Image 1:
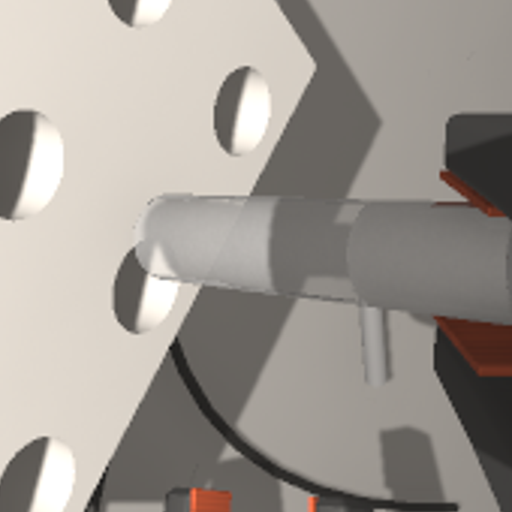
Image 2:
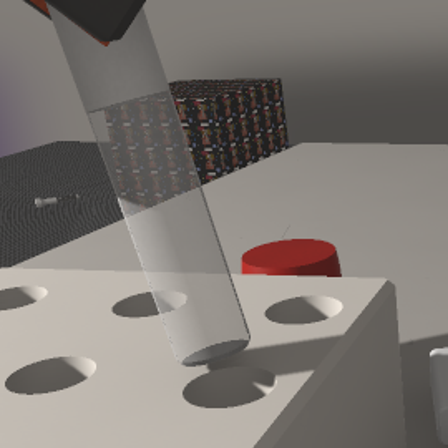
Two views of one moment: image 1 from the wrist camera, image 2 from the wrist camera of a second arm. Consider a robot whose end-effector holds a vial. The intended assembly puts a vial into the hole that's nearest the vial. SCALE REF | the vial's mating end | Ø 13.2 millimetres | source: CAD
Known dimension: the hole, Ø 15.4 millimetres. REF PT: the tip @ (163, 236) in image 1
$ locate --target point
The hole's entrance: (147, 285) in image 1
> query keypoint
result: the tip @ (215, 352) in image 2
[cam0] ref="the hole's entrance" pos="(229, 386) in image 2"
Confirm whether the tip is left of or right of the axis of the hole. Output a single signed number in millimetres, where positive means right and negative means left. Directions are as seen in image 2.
-1.4
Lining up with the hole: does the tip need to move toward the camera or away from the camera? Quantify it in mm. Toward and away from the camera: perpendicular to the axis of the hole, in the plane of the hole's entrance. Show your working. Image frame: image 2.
Image 2: tip at (215, 352), hole at (229, 386)
Image 1: tip at (163, 236), hole at (147, 285)
Let g be the gap along the axis, d the offset away from image 2's camera, and s the offset to the right in image 2
s ≈ -1.4 mm
In image 2 it looks 6.1 mm out along the axis: 0.91 g + 0.42 d = 6.1
In image 1 it looks -7.9 mm across the axis (down is positive): -0.98 d - 0.21 s = -7.9
Solving: g = 2.8 mm, d = 8.4 mm
Answer: toward, 8.4 mm
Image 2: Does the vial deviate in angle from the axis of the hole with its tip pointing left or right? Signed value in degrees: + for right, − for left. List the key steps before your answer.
Tip at (215, 352)
30 mm back along its center line: (155, 178)
If it were straight, that would be at (184, 176)
The difference has a component of 30.5 px left
At about 6.5 px/mm, that's 30.5 / 6.5 = 4.7 mm
Its back end leans asin(4.7 / 30) = 9° that way, so its tip points right
Answer: 9
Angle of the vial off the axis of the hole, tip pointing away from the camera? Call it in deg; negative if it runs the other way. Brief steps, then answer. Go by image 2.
If it were straight, the vial would be seen about 67° from end-on
It's seen about 76° from end-on
Its back end leans 76 - 67 = 9° away from the camera, so its tip points toward the camera
Answer: -9
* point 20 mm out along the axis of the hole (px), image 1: (247, 318)
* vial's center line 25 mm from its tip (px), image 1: (281, 245)
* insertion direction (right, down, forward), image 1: [-0.72, -0.12, 0.69]
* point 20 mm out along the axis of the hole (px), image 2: (210, 269)
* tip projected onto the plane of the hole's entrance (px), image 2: (218, 367)
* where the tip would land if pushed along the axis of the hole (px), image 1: (150, 233)
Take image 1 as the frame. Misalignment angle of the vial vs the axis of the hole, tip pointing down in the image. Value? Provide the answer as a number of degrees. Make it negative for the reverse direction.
7
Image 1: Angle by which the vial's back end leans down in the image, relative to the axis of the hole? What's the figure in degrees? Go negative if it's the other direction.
-7
